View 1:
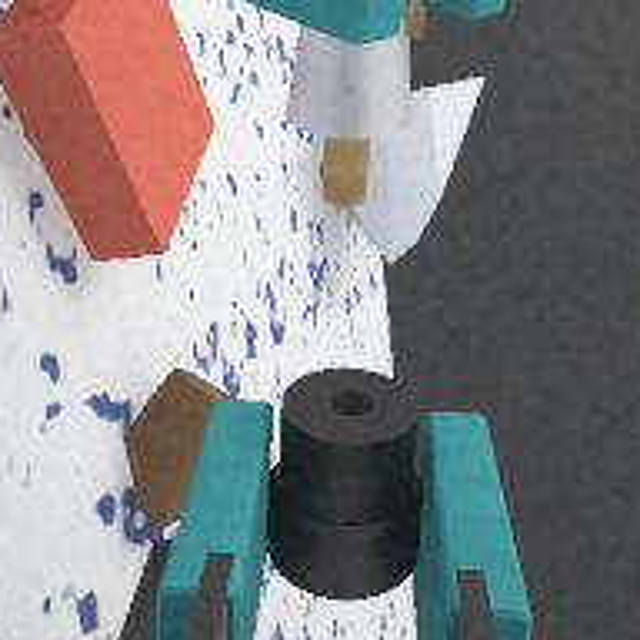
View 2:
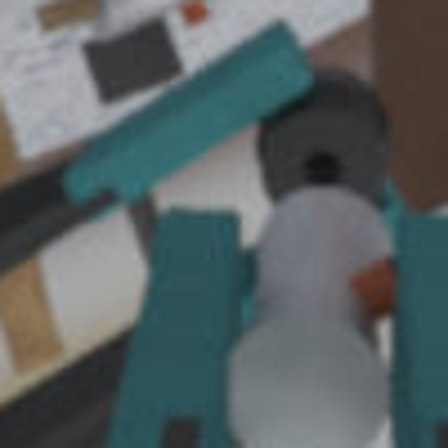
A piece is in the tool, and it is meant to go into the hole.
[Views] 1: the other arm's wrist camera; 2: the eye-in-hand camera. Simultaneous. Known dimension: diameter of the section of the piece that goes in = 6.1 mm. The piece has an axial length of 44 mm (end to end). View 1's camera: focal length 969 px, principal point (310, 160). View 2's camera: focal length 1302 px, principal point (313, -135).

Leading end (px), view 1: (344, 197)
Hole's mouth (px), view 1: (350, 403)
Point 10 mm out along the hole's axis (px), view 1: (353, 338)
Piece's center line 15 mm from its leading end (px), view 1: (350, 88)
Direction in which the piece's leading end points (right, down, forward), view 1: [-0.04, 0.93, 0.37]
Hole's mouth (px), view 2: (322, 170)
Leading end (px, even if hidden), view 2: (329, 215)
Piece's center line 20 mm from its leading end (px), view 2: (320, 283)
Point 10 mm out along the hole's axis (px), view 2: (322, 192)
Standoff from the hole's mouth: 29 mm
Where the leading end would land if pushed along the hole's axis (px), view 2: (329, 150)
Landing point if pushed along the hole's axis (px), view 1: (334, 392)
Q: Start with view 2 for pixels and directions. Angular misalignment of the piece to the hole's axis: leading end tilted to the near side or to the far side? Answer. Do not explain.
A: Near side
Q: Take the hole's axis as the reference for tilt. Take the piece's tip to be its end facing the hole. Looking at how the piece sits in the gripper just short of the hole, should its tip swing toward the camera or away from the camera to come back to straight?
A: Its tip should swing 2.5° away from the camera.
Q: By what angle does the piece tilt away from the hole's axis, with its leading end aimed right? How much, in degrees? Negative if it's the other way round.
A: 2.9
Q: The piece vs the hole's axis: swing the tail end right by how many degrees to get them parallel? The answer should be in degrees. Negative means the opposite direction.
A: 2.9
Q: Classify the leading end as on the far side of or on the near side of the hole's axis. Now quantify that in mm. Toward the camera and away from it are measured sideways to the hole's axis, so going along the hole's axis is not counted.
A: 3 mm to the near side
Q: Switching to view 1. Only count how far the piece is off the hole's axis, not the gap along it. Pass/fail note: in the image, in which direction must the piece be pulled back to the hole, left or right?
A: Right
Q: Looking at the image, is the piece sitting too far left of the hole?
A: Yes
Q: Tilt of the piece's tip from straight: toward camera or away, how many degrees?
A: Away, 3.8°
